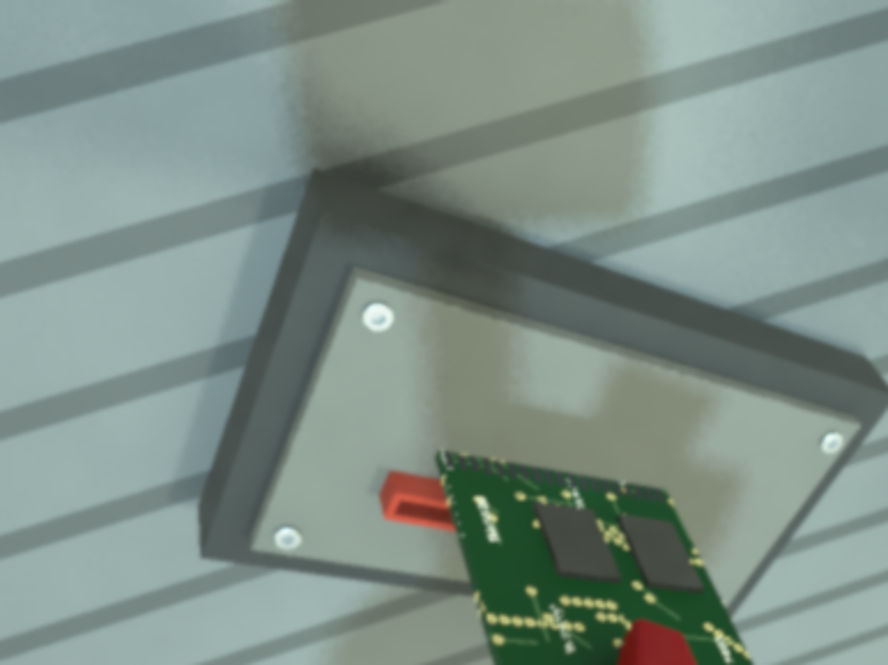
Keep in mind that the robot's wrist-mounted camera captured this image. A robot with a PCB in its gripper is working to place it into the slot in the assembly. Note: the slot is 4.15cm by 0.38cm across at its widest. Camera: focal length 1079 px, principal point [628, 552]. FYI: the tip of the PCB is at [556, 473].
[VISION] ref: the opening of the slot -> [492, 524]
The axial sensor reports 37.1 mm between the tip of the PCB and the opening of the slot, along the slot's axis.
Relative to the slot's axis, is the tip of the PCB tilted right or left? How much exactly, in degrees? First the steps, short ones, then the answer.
Tip at [556, 473]
30 mm back along its center line: [612, 614]
If it were straight, that would be at [612, 614]
The difference has a component of 0.0 px right
At about 7.37 px/mm, that's 0.0 / 7.37 = 0.0 mm
Its rear end leans asin(0.0 / 30) = 0° that way
Final answer: 0 degrees
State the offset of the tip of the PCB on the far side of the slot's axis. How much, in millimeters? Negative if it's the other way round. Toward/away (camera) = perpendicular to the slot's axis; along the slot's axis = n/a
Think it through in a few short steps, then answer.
Tip at [556, 473], slot at [492, 524]
Gap along the axis ≈ 37.1 mm
Pushed straight in, it lands at [503, 340]
Its miss has a component of 169.8 px to the near side
Scale that way ≈ 4.04 px/mm
Offset = 169.8 / 4.04 = 42.0 mm
Final answer: -42.0
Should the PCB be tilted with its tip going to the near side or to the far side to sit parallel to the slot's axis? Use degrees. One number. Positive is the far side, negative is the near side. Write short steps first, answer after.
Tip at [556, 473]
30 mm back along its center line: [612, 614]
If it were straight, that would be at [612, 614]
The difference has a component of 0.0 px to the far side
At about 4.67 px/mm, that's 0.0 / 4.67 = 0.0 mm
Its rear end leans asin(0.0 / 30) = 0° that way
Final answer: 0
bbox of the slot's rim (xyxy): [393, 500, 583, 546]
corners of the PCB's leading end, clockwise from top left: [438, 448], [665, 488], [660, 495], [435, 457]
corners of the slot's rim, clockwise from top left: [400, 500], [583, 534], [576, 546], [393, 514]
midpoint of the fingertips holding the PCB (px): [636, 658]
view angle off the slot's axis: 44 degrees
